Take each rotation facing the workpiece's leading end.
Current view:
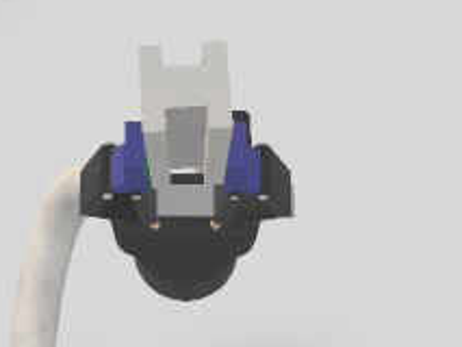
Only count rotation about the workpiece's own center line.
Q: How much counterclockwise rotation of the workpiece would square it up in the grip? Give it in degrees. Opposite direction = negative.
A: -4.0

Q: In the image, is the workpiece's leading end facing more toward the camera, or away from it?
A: Toward
